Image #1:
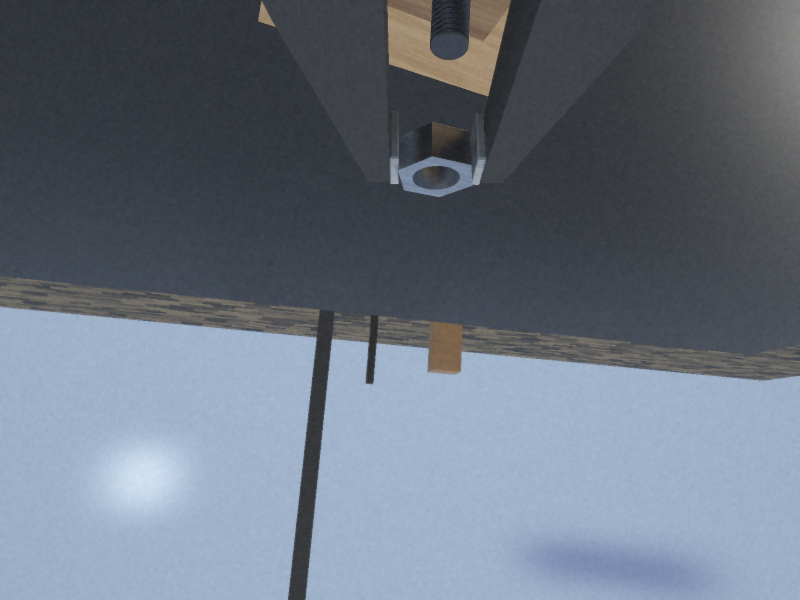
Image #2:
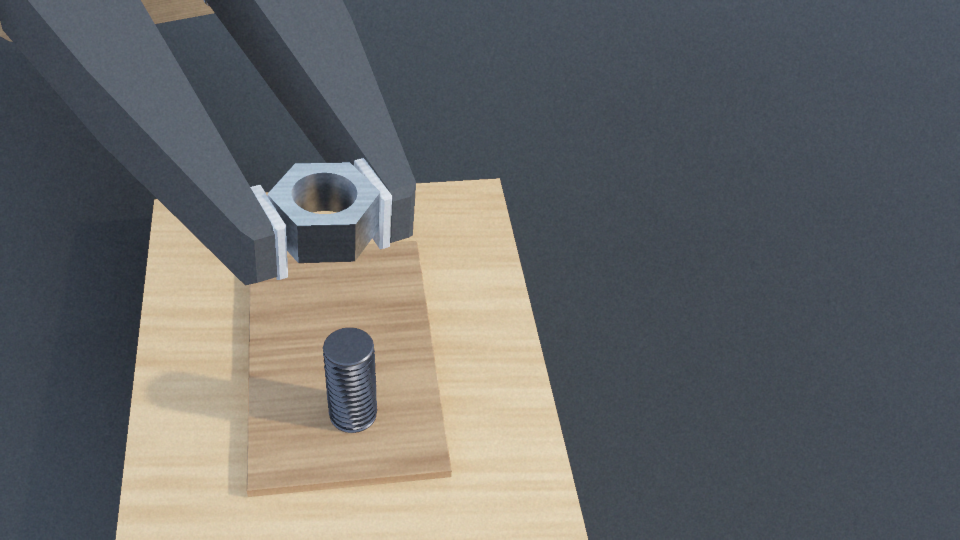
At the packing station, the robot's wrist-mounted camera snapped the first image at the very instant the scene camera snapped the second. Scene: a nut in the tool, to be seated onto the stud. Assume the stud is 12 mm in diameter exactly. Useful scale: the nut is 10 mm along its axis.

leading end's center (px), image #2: [325, 231]
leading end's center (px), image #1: [435, 145]
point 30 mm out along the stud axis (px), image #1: [445, 134]
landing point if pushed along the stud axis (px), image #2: [334, 343]
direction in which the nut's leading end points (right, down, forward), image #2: [-0.09, 0.73, 0.68]
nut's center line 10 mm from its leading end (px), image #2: [324, 193]
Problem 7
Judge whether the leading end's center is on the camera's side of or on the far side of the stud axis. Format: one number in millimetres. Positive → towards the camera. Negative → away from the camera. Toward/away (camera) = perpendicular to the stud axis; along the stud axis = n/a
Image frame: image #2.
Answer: -1.0
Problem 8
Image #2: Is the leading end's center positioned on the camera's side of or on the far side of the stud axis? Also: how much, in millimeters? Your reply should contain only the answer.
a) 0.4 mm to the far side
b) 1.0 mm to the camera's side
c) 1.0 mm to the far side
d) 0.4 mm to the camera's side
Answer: c
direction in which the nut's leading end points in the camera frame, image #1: [0.01, -0.96, 0.27]
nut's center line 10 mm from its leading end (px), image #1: [436, 177]
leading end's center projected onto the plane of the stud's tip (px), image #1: [440, 41]
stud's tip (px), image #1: [449, 47]
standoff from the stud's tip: 34.8 mm
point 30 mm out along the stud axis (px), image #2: [341, 250]
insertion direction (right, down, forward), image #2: [-0.04, 0.71, 0.70]
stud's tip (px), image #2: [348, 345]
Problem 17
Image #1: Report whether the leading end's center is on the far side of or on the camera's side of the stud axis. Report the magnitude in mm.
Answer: 2.1 mm to the camera's side
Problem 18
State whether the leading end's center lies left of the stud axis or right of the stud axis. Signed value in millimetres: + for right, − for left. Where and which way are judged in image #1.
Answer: -2.5
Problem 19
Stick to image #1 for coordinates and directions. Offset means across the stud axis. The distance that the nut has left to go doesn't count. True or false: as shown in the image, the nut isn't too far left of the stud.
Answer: False
